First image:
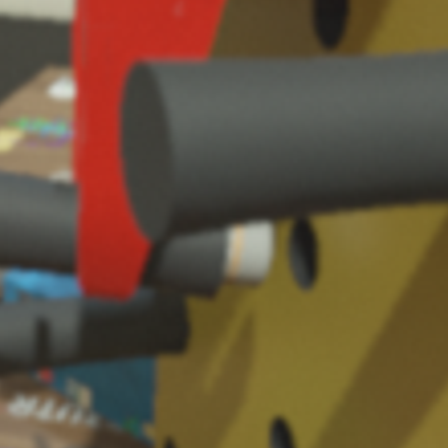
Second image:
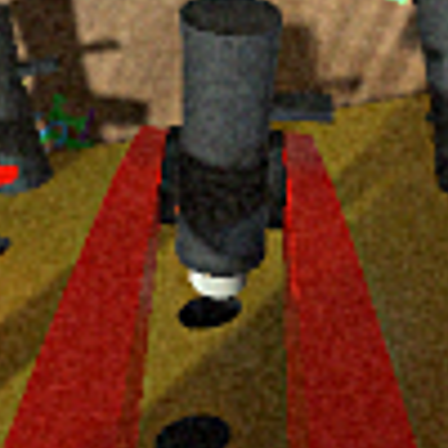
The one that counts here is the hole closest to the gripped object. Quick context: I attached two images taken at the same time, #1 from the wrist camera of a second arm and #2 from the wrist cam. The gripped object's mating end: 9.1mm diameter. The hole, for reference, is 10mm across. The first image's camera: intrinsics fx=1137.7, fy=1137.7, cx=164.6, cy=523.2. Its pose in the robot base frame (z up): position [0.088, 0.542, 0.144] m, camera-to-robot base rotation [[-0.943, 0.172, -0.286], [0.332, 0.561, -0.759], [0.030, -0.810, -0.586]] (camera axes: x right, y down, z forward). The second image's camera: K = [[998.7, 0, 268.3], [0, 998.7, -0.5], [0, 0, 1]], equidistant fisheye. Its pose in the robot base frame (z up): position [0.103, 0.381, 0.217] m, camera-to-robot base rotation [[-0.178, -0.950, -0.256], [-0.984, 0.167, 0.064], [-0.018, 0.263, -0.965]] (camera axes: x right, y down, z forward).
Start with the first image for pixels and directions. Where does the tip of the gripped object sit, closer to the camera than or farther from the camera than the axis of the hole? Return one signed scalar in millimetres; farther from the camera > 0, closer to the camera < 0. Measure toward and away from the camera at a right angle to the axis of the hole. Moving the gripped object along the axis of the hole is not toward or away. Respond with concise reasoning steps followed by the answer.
The first image: tip at [262, 255], hole at [303, 252]
The second image: tip at [219, 280], hole at [209, 311]
Let g be the gap along the axis, d the offset away from the first image's camera, and s the offset downward in the first image
s ≈ -0.2 mm
In the first image it looks 5.7 mm out along the axis: 0.9 g + 0.43 d = 5.7
In the second image it looks 2.7 mm across the axis (right is positive): 0.97 d - 0.23 s = 2.7
Solving: g = 5.0 mm, d = 2.7 mm
Final answer: 2.7
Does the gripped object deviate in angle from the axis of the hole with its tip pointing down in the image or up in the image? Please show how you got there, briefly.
Tip at [262, 255]
30 mm back along its center line: [47, 226]
If it were straight, that would be at [53, 279]
The difference has a component of 53.9 px up in the image
At about 7.73 px/mm, that's 53.9 / 7.73 = 7.0 mm
Its tail end leans asin(7.0 / 30) = 13° that way, so its tip points down in the image
Final answer: Down
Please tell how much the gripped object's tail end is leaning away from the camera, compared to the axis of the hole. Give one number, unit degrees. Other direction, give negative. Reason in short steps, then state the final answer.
If it were straight, the gripped object would be seen about 67° from end-on
It's seen about 76° from end-on
Its tail end leans 76 - 67 = 9° farther from the camera, so its tip points closer to the camera
Final answer: 9
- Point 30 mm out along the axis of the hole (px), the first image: [95, 276]
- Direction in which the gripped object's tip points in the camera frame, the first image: [0.98, 0.09, 0.18]
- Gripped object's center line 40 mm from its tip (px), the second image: [229, 55]
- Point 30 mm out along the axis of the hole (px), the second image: [168, 142]
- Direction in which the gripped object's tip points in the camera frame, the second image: [-0.06, 0.91, 0.40]
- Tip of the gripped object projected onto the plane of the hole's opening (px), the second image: [225, 305]
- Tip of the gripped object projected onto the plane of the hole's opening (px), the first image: [295, 252]
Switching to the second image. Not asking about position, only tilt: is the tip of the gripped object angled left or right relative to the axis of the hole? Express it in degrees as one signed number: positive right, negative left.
-12
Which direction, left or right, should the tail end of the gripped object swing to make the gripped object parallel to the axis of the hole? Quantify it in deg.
Left, 12°
